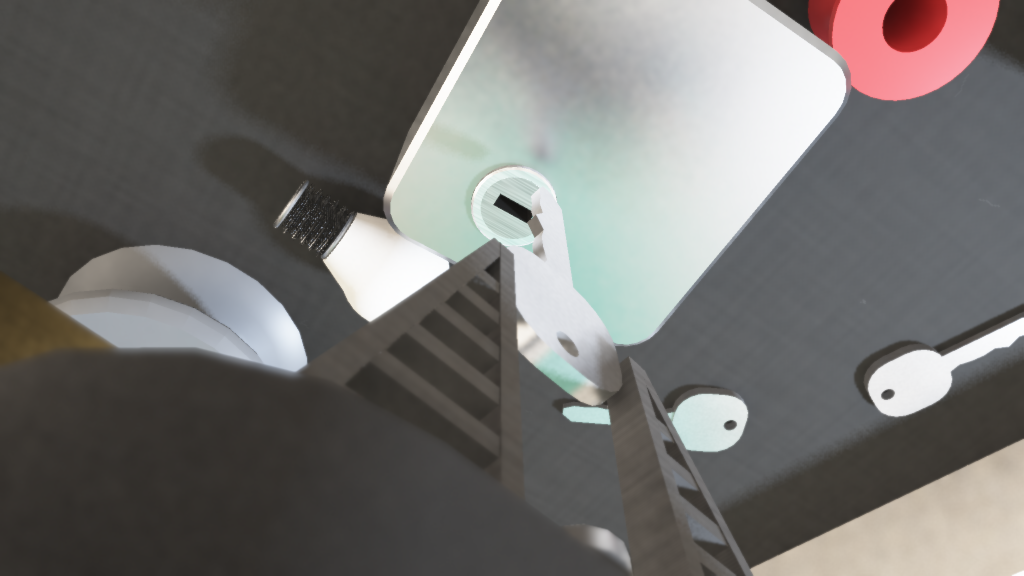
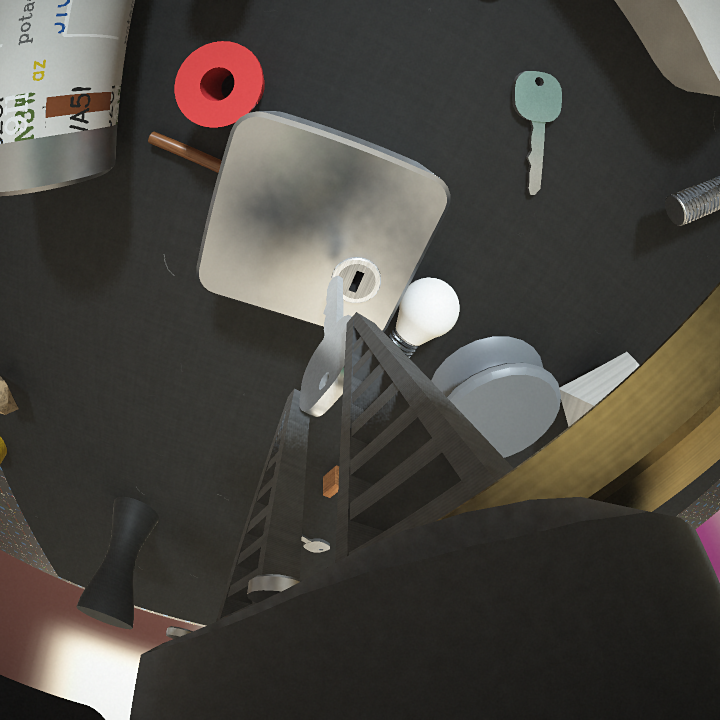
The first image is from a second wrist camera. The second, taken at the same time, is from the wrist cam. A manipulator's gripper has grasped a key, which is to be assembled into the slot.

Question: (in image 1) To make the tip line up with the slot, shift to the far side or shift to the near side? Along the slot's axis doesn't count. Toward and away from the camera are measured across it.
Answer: far side

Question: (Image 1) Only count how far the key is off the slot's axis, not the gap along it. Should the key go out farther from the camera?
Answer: Yes

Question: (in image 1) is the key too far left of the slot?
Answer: no

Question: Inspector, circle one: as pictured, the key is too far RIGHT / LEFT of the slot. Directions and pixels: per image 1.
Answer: Right

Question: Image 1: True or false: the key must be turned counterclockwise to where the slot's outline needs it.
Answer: True
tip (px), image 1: (542, 193)
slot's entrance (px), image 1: (514, 208)
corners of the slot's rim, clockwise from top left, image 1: (500, 193), (535, 212), (527, 223), (493, 204)
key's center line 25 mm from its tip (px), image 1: (549, 257)
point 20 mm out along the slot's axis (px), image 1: (514, 255)
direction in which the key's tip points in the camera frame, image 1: [0.00, -0.50, 0.87]
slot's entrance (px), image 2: (356, 281)
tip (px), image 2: (333, 281)
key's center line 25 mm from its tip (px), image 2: (332, 322)
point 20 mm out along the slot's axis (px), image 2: (358, 310)
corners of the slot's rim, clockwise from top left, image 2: (356, 270), (364, 273), (355, 292), (348, 290)
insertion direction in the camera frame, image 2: [-0.04, -0.60, 0.80]
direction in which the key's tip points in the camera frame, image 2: [-0.04, -0.60, 0.80]
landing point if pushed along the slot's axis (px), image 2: (334, 271)
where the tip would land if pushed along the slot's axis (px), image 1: (541, 177)

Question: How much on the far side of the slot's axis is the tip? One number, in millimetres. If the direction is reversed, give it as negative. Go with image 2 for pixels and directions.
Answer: -4

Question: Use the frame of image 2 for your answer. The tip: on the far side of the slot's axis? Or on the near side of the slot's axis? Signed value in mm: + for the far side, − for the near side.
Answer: -4
